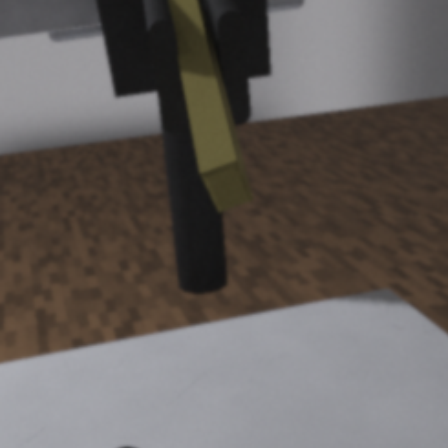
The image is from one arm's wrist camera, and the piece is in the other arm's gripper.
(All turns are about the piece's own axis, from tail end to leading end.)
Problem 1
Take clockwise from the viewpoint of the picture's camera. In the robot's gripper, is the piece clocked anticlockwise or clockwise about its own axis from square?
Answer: anticlockwise

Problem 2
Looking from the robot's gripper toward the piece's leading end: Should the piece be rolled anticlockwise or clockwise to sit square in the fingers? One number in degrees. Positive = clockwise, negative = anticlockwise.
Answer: -15

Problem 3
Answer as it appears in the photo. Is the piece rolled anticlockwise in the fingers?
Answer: yes

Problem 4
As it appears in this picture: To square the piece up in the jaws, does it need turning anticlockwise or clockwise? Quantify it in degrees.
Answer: clockwise, 15°
